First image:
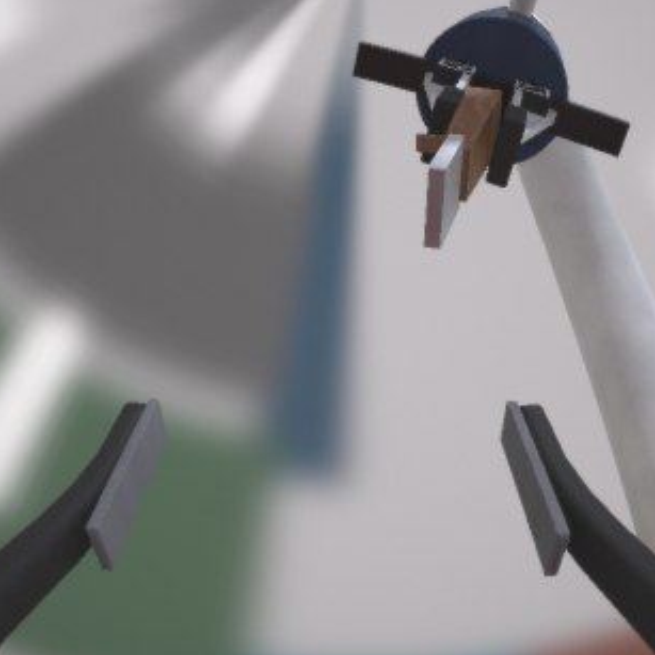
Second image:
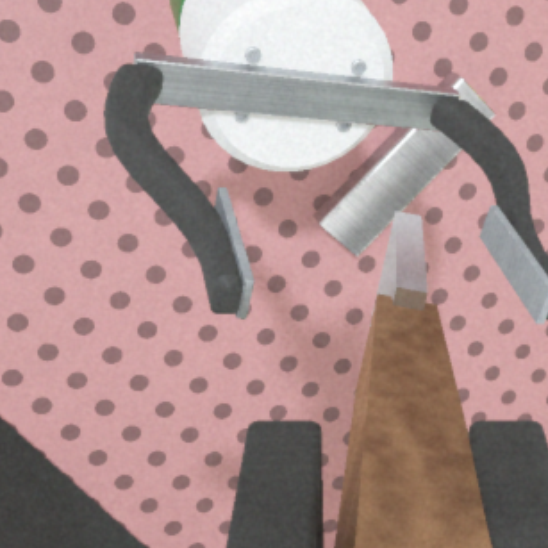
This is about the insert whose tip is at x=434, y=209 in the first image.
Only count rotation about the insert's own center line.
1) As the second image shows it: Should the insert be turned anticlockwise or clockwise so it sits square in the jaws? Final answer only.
anticlockwise

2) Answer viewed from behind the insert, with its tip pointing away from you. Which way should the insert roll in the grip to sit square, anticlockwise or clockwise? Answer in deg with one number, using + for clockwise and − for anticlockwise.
-11

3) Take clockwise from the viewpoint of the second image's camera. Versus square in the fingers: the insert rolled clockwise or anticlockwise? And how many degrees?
clockwise, 11°

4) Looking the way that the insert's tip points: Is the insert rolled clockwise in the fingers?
yes
